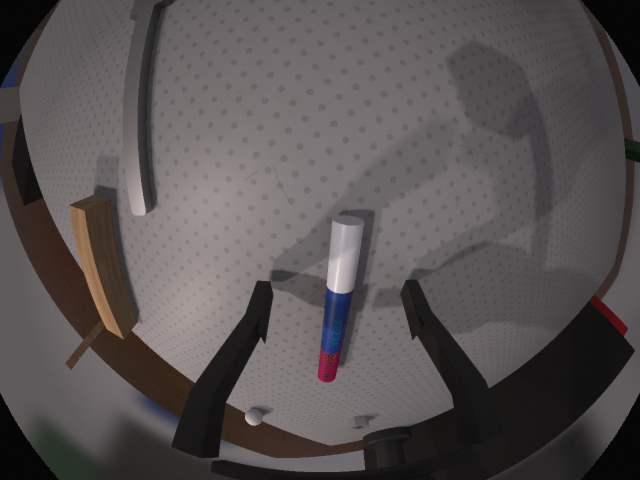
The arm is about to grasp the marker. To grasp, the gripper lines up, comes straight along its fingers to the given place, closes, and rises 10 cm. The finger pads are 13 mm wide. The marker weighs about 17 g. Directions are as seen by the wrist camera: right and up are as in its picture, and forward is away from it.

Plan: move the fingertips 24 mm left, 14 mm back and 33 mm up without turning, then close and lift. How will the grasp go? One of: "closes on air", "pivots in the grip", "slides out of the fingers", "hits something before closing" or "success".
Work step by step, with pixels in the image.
Open fingertips: (224, 232) and (371, 232)
Their height above the table: 8 mm
Way in: clear.
The fingers overlap it by 11 mm from their tips.
Width at the pads: 17 mm
Once gripped, the pads press on it about 5° from head-on.
Weight: about 17 g
Center of mass: (335, 320)
The pads can hold that.
Answer: success
